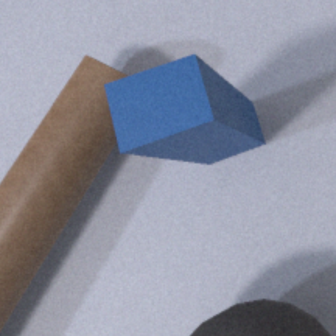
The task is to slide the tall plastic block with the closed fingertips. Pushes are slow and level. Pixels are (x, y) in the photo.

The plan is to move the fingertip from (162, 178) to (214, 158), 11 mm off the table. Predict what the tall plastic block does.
It slides, and turns counterclockwise by about 35° (seen from above).
